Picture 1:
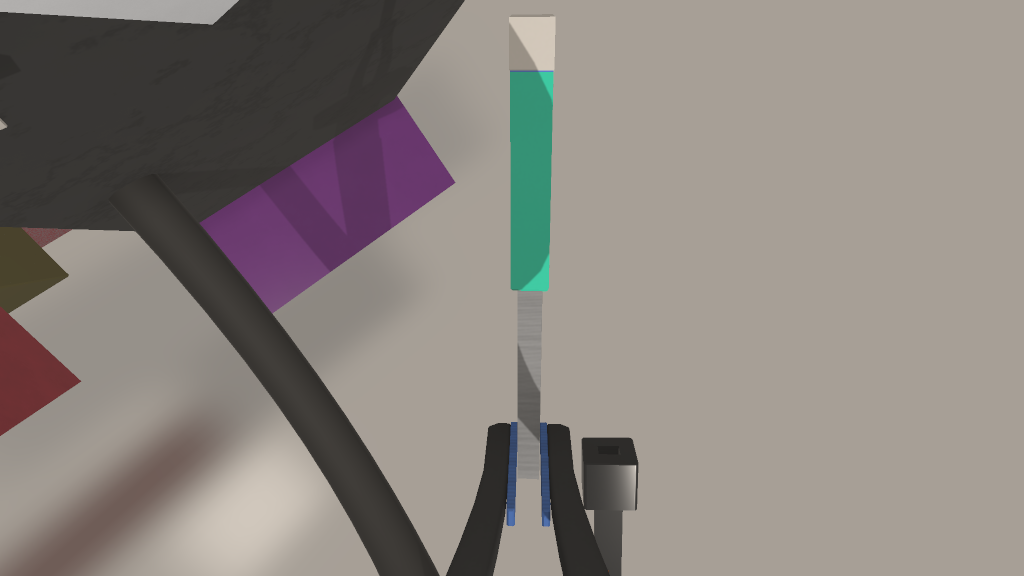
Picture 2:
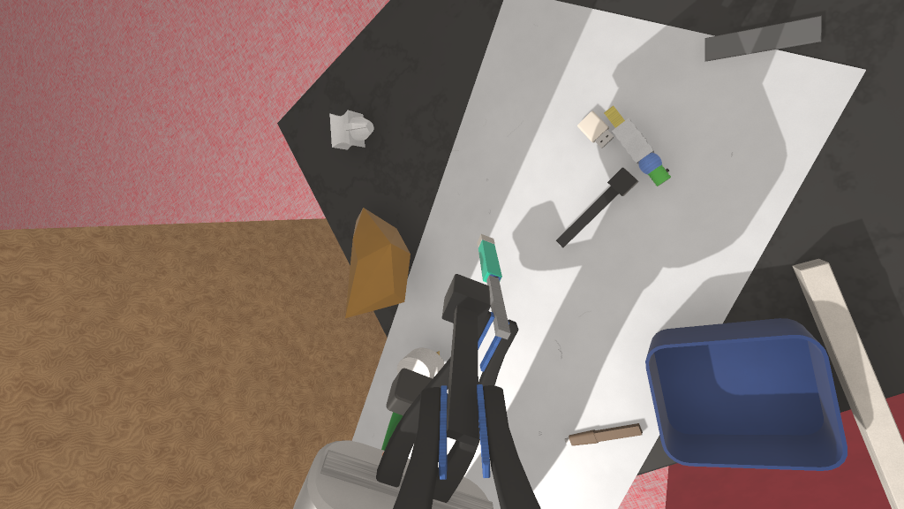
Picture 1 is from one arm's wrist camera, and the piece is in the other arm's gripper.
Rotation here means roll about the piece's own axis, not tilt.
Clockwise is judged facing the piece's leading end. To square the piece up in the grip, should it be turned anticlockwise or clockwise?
clockwise
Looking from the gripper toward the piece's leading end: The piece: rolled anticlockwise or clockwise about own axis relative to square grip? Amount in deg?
24° clockwise
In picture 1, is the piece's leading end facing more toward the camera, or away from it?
toward
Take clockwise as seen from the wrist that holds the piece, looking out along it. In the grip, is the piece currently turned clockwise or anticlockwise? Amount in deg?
24° clockwise
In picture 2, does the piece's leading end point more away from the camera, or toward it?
away
